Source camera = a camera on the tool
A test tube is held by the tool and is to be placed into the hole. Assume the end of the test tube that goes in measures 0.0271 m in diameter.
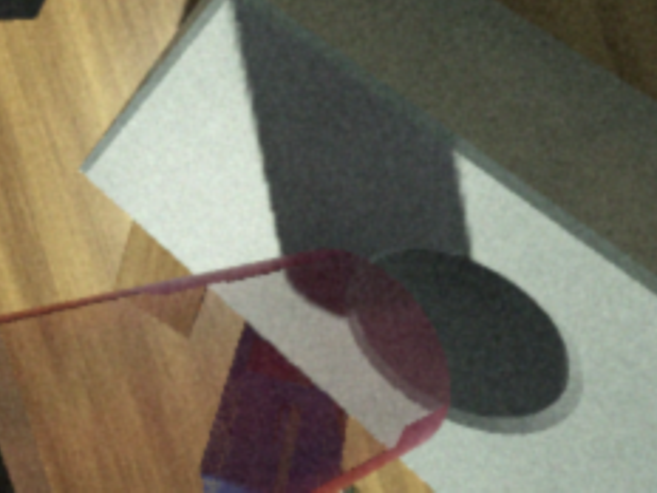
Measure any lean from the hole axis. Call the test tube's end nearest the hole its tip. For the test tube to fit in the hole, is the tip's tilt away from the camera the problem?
Yes
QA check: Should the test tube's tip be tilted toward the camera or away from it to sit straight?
The tip should be tilted 21° toward the camera.
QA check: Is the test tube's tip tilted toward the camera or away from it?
The tip is tilted 21° away from the camera.
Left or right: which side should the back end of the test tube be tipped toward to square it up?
Right
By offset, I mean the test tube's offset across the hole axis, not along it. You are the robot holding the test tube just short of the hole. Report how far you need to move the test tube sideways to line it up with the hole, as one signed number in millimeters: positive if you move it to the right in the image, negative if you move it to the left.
+13.0 mm
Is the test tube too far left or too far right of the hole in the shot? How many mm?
Left, 13.0 mm
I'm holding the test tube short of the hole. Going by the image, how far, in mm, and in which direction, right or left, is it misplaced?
13.0 mm, left
